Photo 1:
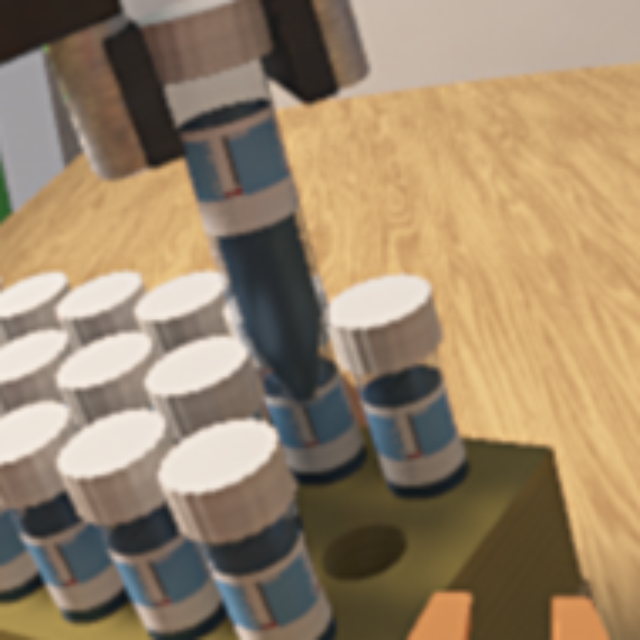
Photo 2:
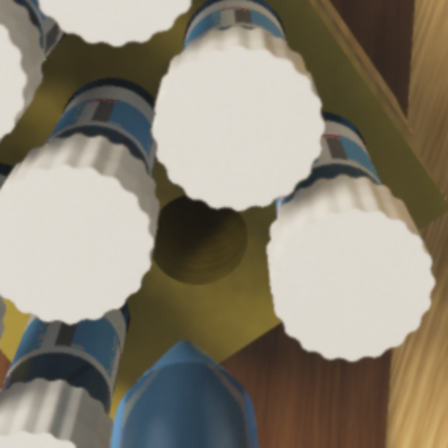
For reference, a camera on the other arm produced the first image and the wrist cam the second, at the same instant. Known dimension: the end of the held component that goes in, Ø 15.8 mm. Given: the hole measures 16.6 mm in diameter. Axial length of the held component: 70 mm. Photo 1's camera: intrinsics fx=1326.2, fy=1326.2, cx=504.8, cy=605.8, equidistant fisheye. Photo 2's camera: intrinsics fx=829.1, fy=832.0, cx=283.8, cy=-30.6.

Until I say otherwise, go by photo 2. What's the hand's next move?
Tilt the held component's rear end 2° left and 3° away from the camera, pivoting on its tip. Shift the held component 1 mm right and 1 mm away from the camera. Then push it straight in.
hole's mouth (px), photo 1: (364, 552)
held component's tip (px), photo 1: (306, 401)
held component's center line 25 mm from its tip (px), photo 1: (267, 268)
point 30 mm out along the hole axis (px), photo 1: (317, 416)
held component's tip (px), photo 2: (185, 355)
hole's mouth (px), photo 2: (198, 239)
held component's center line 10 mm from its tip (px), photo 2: (185, 404)
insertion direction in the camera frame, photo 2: [-0.07, -0.17, 0.98]
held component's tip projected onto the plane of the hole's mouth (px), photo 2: (194, 232)
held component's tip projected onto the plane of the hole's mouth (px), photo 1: (358, 550)
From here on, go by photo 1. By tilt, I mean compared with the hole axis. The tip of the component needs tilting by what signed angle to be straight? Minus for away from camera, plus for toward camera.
-3°
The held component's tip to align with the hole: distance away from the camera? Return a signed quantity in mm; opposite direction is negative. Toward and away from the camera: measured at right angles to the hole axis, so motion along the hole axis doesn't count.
-1
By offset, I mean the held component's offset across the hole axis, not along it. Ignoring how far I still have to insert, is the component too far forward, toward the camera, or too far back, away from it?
It's too far back.
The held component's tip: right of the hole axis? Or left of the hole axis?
left
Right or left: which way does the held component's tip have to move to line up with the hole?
right
